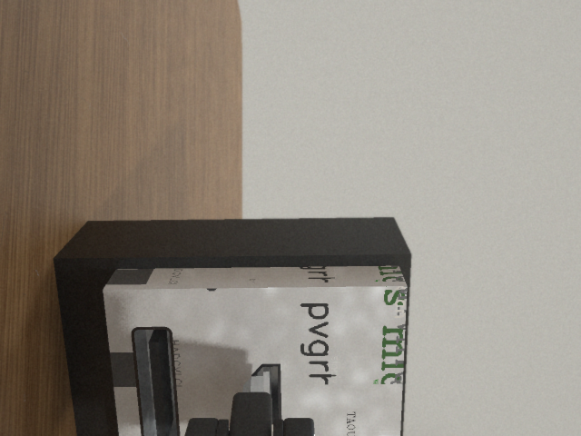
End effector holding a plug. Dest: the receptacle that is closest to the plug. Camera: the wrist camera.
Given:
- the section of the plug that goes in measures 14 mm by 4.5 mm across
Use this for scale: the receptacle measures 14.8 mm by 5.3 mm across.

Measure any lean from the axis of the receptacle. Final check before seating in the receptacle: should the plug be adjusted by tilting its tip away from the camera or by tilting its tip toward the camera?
It should be adjusted by tilting its tip 5° toward the camera.
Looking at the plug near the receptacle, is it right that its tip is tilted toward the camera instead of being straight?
No
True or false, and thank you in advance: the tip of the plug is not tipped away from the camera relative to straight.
False
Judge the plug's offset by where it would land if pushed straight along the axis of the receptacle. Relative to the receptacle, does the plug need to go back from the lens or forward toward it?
Back from the lens, 1.0 mm.
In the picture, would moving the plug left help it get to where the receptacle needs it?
No
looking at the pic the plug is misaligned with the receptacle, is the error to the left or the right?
to the left
